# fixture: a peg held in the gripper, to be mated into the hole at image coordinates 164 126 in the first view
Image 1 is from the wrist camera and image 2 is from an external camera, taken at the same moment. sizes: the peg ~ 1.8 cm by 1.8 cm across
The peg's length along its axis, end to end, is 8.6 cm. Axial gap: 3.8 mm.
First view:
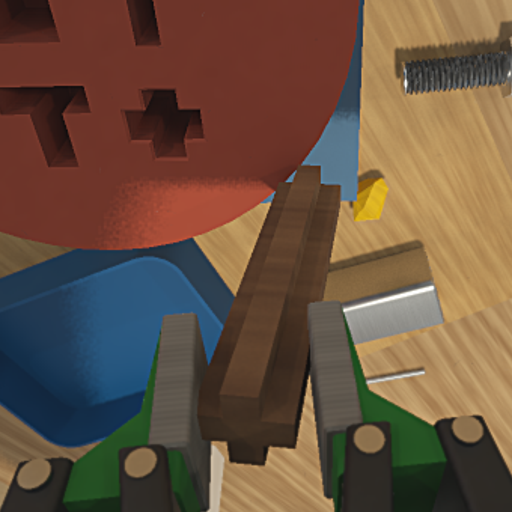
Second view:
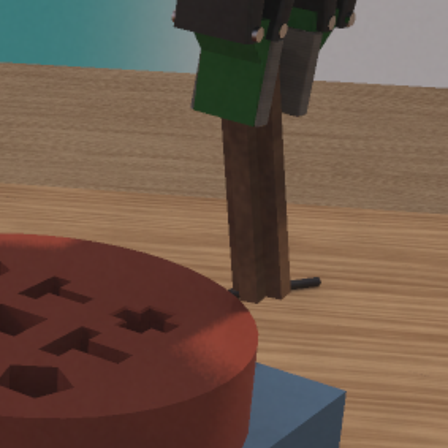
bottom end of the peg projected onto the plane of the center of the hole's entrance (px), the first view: (309, 186)
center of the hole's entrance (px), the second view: (145, 319)

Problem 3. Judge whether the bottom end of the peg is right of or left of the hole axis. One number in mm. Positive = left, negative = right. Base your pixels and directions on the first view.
-43.0

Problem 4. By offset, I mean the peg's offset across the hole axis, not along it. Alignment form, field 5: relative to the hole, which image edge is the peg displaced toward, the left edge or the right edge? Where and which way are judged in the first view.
Right edge

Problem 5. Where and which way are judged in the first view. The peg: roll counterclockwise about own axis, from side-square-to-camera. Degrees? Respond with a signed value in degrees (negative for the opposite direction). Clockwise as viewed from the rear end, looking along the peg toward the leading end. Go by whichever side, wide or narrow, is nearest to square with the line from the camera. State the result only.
15

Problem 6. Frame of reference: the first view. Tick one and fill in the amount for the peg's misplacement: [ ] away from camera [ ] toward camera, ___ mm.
Away from camera, 10.9 mm

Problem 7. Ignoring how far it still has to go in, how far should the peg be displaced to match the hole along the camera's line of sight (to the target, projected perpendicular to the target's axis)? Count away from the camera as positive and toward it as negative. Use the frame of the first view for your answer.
-10.9 mm
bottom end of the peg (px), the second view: (261, 291)
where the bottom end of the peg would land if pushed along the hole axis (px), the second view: (260, 301)

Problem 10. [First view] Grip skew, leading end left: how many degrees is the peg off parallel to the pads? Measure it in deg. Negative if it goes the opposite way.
-13

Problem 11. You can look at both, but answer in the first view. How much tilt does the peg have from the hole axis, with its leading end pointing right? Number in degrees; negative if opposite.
9

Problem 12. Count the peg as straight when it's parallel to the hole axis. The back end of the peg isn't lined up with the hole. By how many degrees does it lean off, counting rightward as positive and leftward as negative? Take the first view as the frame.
-9°
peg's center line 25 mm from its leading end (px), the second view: (257, 223)

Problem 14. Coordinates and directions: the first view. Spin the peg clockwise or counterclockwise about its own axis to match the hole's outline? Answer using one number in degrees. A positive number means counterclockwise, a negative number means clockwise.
0

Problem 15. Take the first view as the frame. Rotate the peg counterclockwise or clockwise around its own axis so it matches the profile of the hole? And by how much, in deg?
0 degrees
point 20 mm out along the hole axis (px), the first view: (150, 164)
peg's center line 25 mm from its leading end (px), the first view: (297, 239)
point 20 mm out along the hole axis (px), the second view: (150, 262)

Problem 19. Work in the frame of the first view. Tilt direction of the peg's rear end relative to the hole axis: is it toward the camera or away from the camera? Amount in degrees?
toward, 3 degrees

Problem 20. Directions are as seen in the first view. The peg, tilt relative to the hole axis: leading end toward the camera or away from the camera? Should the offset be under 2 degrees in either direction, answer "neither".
away
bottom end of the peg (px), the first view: (310, 193)

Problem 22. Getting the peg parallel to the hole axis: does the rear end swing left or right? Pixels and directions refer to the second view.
right

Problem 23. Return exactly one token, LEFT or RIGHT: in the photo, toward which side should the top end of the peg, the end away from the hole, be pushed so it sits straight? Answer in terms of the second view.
RIGHT
